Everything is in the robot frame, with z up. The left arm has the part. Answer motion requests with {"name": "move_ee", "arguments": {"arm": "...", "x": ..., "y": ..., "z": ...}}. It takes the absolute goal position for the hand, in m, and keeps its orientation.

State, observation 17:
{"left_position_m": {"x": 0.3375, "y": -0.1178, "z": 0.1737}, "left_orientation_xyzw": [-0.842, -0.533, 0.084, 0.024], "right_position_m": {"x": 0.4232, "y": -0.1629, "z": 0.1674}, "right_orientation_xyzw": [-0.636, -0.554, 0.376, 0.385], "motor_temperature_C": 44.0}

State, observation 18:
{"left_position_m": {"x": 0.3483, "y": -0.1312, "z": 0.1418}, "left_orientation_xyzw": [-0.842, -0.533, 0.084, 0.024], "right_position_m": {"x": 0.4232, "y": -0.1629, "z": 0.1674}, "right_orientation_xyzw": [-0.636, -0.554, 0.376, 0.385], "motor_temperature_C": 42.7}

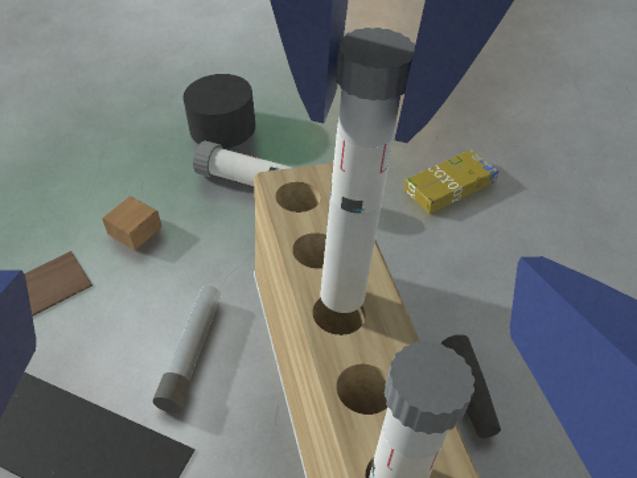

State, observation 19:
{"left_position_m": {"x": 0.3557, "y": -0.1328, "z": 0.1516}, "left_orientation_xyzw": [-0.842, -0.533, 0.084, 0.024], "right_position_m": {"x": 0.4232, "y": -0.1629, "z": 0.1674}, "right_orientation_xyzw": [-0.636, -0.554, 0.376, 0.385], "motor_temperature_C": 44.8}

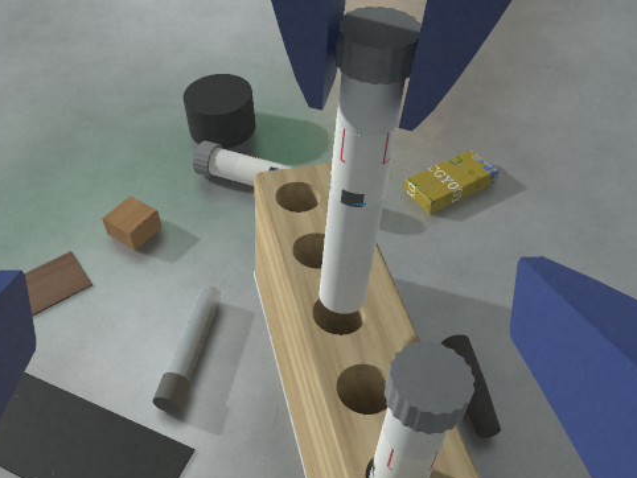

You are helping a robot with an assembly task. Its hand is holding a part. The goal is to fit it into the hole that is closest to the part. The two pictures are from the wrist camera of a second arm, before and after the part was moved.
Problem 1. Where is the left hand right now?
{"x": 0.3557, "y": -0.1328, "z": 0.1516}
